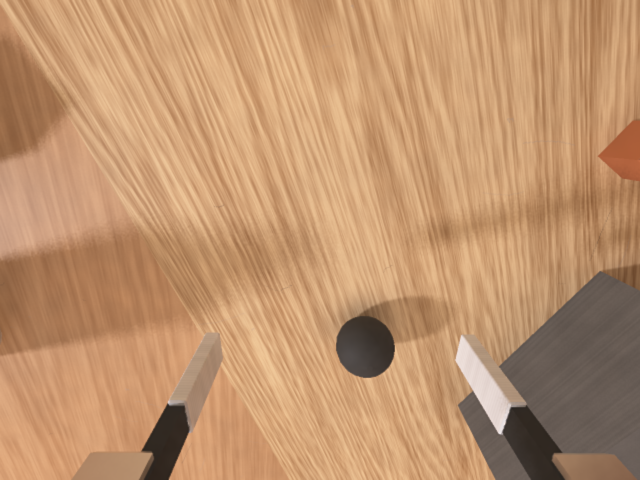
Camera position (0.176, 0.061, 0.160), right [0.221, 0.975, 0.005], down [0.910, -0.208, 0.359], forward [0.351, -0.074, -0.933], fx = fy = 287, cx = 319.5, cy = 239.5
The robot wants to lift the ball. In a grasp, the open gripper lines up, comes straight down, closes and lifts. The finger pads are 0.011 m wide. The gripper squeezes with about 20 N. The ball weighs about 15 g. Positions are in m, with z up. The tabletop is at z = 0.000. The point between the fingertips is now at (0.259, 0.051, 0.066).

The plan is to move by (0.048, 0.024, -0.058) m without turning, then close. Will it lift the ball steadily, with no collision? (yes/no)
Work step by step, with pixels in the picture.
Open fingertips: (310, 333) and (458, 334)
Their height above the table: 0.008 m
Way in: clear.
The fingers overlap it by 0.028 m from their tips.
Width at the pads: 0.035 m
Once gripped, the pads press on it head-on.
Weight: about 15 g
Center of mass: (364, 345), 0.000 m horizontally from the middle of where it's gripped
The pads can hold that.
Answer: yes
